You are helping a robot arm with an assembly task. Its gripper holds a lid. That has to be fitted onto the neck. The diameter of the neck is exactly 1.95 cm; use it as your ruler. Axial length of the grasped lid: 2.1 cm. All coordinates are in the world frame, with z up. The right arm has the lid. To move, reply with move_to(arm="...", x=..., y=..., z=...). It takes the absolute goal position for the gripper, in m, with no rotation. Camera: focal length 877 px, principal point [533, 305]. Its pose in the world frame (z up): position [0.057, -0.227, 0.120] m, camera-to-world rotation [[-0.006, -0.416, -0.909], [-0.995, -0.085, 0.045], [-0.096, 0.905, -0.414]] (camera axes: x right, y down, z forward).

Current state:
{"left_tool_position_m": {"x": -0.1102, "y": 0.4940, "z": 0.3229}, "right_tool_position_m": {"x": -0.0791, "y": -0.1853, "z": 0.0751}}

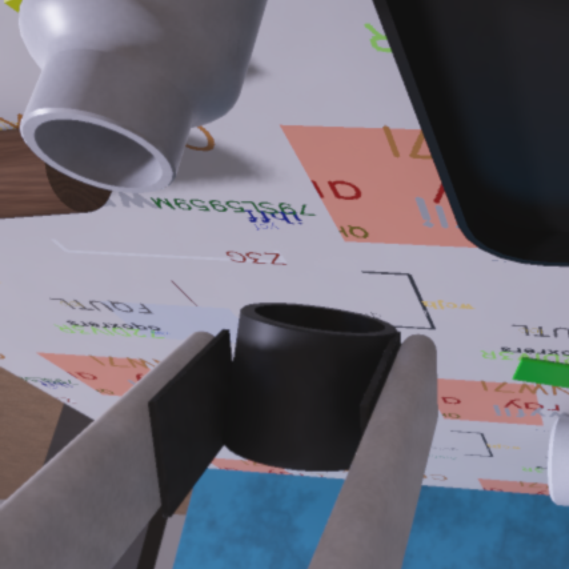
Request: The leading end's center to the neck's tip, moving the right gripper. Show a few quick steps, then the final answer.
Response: Now at {"x": -0.0791, "y": -0.1853, "z": 0.0751}
Move by {"x": 0.0300, "y": 0.0251, "z": -0.0084}
x: -0.0791 + 0.0300 = -0.0491
y: -0.1853 + 0.0251 = -0.1602
z: 0.0751 - 0.0084 = 0.0667
Answer: move_to(arm="right", x=-0.0491, y=-0.1602, z=0.0667)
